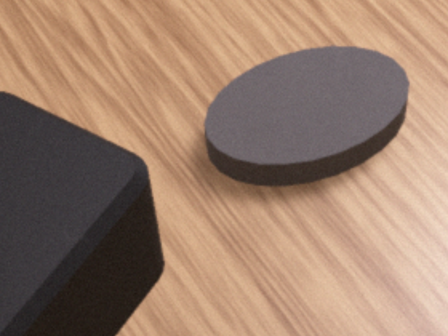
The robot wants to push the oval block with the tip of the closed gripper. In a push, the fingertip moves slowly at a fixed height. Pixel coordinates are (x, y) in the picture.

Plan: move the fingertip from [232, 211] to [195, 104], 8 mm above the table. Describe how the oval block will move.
It slides, and turns clockwise by about 35° (seen from above).
